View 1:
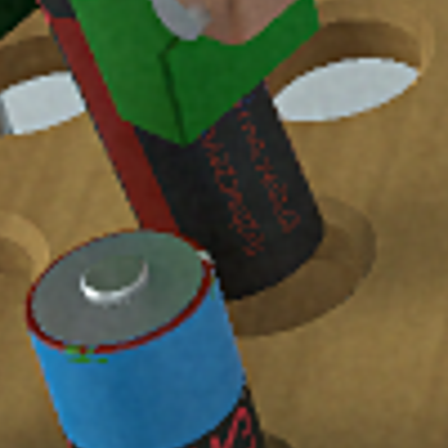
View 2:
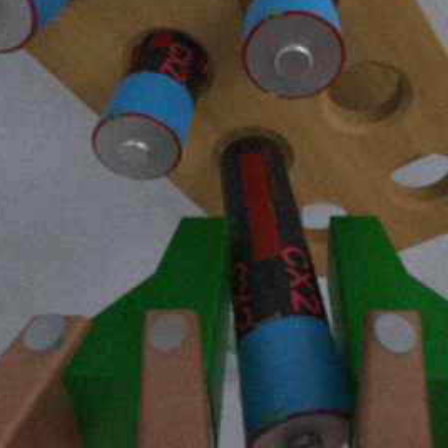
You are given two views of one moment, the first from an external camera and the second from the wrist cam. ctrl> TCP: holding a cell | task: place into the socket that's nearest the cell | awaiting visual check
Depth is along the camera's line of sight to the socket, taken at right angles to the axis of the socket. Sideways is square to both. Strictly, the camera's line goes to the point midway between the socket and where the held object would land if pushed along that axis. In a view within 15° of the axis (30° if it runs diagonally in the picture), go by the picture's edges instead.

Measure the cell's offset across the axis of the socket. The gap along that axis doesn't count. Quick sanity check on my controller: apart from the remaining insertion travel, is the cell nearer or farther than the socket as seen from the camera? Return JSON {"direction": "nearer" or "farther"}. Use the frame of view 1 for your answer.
{"direction": "nearer"}

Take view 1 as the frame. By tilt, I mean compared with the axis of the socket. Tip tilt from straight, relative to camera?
8.0° toward the camera.

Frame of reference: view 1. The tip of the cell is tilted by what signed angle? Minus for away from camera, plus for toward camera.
+8.0°

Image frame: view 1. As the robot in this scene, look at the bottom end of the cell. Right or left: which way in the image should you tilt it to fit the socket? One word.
left

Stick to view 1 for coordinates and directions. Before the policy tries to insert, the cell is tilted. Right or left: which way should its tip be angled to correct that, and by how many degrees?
Left, 6.2 degrees

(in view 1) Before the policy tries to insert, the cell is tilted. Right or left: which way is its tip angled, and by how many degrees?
Right, 6.2 degrees

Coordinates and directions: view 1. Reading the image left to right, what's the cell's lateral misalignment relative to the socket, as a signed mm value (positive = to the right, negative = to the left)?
-1.5 mm
